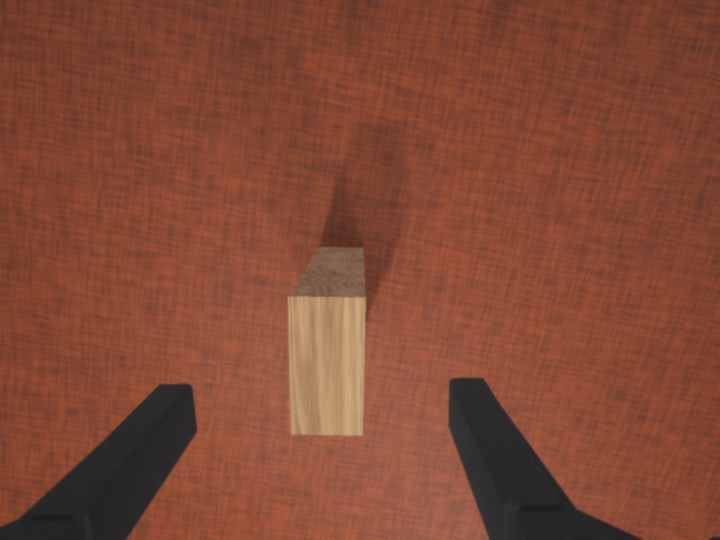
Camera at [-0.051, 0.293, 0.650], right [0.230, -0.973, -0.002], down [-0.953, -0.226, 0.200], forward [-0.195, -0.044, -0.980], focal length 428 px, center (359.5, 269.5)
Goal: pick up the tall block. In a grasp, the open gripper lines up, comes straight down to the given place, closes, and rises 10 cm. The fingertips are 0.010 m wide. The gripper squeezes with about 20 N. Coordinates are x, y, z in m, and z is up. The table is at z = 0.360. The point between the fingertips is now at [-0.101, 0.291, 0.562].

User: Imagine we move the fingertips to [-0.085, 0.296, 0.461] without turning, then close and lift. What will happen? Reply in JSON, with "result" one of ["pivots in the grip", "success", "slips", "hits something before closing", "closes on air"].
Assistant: {"result": "closes on air"}

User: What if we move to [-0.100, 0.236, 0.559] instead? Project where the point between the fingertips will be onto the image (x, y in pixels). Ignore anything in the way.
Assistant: [549, 442]

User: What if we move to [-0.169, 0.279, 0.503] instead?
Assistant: [326, 490]

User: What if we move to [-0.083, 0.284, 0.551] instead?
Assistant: [367, 320]

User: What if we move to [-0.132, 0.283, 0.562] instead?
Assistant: [323, 526]
